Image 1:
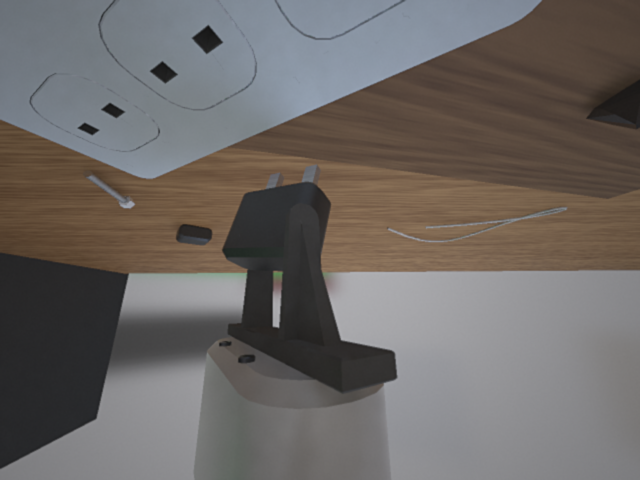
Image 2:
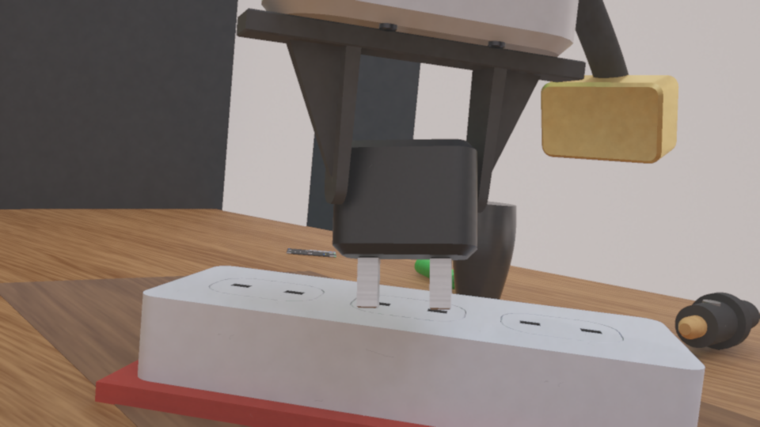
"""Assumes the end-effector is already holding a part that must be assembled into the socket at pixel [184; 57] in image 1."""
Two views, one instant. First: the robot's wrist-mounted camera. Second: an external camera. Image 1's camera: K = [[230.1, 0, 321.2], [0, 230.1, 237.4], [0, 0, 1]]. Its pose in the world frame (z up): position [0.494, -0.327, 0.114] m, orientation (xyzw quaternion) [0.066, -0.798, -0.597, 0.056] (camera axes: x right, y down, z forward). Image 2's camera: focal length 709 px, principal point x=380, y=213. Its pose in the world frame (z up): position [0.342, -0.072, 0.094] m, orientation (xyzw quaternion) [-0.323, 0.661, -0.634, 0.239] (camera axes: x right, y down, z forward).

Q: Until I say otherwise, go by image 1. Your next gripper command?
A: Tilt the part's back end 13.5° to the right and 4.4° away from the viewer, pivoting on its tip. Shift the part 45 mm to the left and 35 mm toward the viewer. Then push it straight in.

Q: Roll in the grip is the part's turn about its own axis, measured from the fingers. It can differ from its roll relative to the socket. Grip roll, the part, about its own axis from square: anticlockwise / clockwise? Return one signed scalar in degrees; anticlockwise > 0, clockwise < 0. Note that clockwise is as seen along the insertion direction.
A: -30.6
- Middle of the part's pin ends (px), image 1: x=294, y=171
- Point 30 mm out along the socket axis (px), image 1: x=167, y=135
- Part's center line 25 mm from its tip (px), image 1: x=282, y=213
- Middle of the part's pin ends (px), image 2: x=403, y=308
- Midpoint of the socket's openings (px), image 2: x=408, y=307
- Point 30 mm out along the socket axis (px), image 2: x=416, y=229
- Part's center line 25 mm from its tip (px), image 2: x=405, y=226
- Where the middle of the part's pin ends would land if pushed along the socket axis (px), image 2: x=400, y=346
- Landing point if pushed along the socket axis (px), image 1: x=295, y=152

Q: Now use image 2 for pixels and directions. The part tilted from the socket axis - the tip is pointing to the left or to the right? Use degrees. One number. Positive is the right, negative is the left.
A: 4.6

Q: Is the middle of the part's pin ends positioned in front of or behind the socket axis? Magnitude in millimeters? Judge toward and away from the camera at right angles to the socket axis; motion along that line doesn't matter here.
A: In front, 57 mm

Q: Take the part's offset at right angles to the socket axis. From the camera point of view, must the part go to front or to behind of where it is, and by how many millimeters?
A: To behind, 57 mm
